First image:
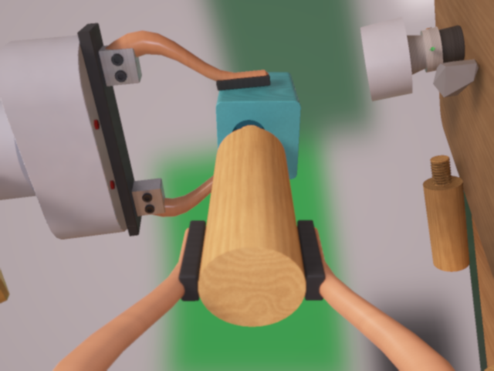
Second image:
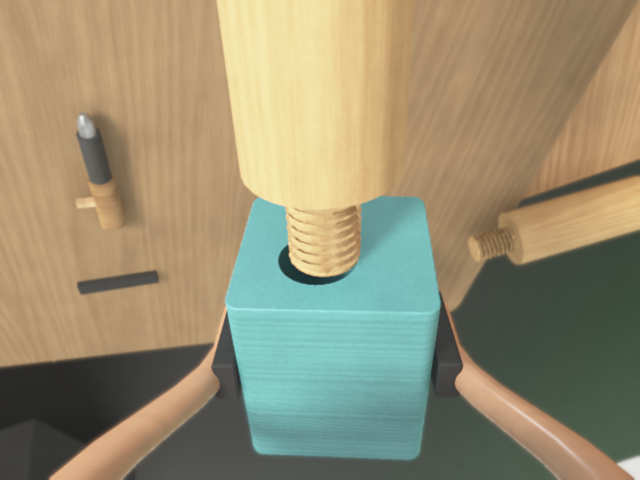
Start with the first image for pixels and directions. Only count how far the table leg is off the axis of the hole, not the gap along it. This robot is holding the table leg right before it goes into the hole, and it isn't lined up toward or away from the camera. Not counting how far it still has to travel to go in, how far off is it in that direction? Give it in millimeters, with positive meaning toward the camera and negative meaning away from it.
-1.6 mm

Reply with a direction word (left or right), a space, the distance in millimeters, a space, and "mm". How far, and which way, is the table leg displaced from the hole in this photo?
right 1.0 mm
